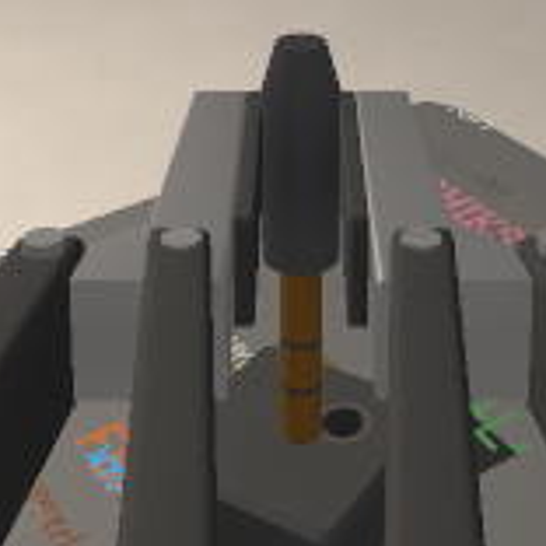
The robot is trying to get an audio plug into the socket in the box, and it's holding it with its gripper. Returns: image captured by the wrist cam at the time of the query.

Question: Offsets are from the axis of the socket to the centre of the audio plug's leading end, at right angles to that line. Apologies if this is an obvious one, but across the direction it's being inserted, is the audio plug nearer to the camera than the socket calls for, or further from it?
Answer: nearer
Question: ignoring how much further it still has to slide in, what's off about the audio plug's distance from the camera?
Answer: it's too close
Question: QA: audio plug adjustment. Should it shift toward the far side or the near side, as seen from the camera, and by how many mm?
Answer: Far side, 4.2 mm
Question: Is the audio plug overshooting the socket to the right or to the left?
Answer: left
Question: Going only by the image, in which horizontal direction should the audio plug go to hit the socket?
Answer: Rightward
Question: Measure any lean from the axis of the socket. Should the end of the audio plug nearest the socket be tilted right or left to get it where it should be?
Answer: right
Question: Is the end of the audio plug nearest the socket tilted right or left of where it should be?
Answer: left
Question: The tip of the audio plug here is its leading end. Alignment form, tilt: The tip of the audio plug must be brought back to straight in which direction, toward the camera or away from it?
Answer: The tip must be brought back 5° away from the camera.
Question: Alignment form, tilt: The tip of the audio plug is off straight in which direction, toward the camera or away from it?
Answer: The tip is off straight by 5° toward the camera.
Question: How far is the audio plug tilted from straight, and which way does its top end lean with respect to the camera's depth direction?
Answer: 5 degrees, top end away from the camera
